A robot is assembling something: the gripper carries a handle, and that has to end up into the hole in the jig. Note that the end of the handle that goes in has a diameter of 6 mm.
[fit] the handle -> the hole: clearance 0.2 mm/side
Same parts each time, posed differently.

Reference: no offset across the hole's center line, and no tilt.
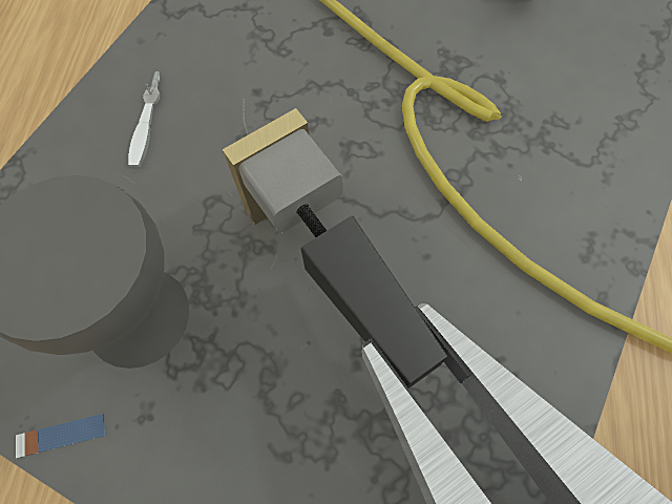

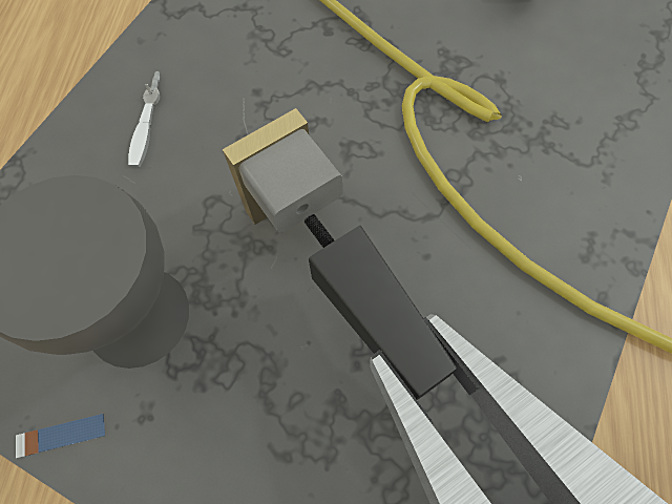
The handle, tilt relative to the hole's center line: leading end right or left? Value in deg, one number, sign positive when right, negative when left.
0
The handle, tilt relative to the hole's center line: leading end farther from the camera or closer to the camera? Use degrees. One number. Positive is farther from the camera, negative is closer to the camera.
0
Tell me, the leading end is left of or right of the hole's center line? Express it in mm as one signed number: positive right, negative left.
0.0
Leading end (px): (309, 218)
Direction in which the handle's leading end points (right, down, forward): [-0.57, -0.75, 0.34]

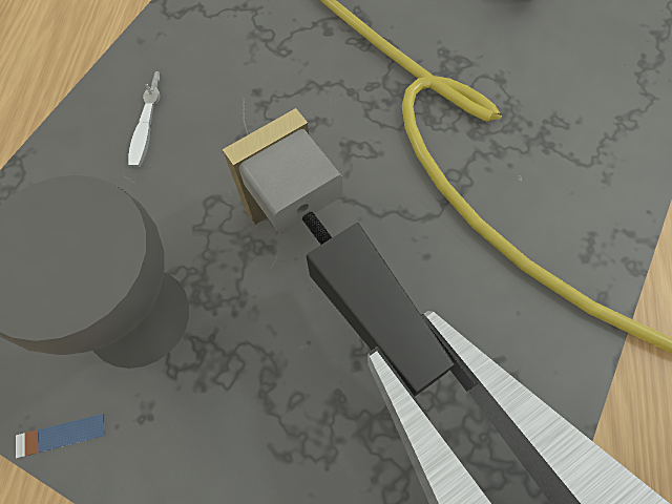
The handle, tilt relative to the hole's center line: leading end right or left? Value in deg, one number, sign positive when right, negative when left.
0
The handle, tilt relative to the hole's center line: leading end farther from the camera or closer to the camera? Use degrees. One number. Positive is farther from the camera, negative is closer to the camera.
0
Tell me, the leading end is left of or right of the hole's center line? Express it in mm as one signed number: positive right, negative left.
0.0
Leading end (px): (307, 215)
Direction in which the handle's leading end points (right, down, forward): [-0.57, -0.75, 0.34]

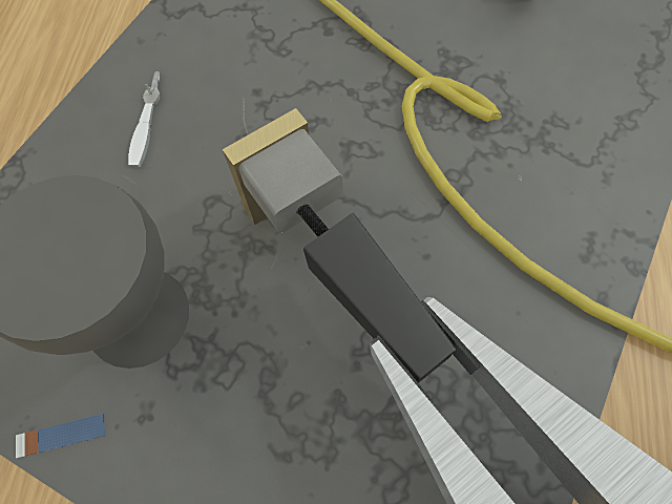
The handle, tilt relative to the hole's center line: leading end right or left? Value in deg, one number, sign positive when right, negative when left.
-3
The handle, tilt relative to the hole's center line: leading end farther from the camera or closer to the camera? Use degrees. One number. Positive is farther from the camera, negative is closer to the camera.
-1
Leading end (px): (302, 208)
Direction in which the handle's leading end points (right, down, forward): [-0.61, -0.73, 0.32]

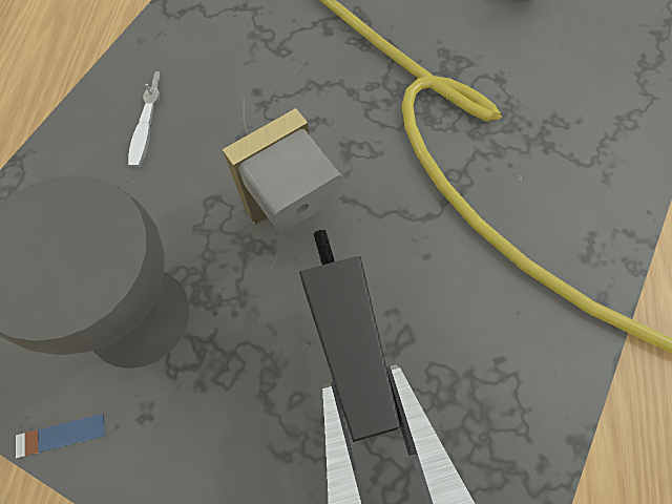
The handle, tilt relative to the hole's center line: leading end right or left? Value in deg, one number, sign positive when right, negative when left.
19
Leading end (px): (319, 232)
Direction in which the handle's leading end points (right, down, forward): [-0.26, -0.89, 0.37]

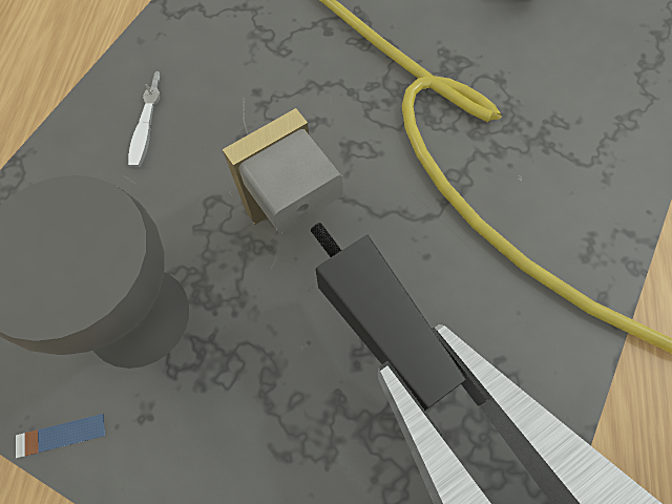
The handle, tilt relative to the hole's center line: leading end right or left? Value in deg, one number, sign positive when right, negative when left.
0
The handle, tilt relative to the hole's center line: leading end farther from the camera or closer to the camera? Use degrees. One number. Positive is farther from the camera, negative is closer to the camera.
0
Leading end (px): (315, 227)
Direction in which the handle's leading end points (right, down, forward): [-0.57, -0.75, 0.34]

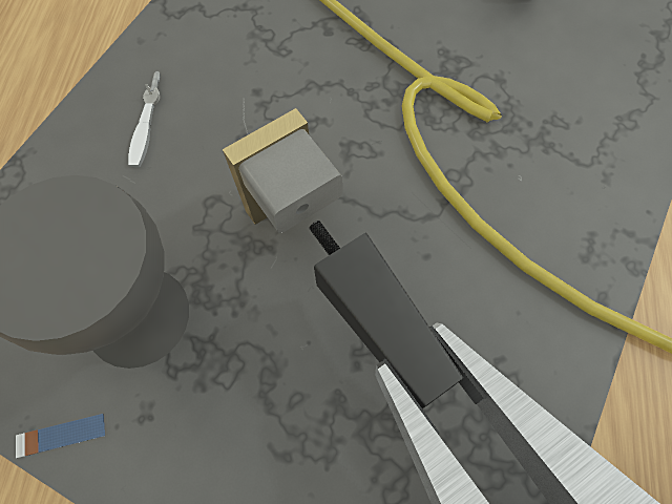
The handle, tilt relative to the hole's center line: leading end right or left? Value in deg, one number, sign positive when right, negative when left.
0
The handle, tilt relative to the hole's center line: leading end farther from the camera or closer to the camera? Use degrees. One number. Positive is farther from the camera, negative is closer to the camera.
0
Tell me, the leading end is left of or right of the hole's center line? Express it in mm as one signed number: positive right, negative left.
0.1
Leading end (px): (314, 224)
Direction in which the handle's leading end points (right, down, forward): [-0.56, -0.76, 0.33]

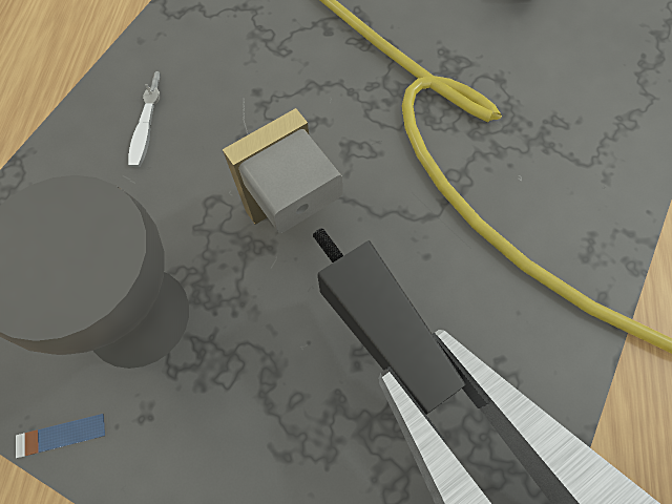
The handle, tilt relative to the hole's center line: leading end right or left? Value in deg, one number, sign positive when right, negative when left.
0
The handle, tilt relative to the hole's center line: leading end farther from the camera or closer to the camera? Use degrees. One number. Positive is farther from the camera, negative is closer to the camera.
0
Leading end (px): (317, 232)
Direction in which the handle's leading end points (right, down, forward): [-0.56, -0.75, 0.34]
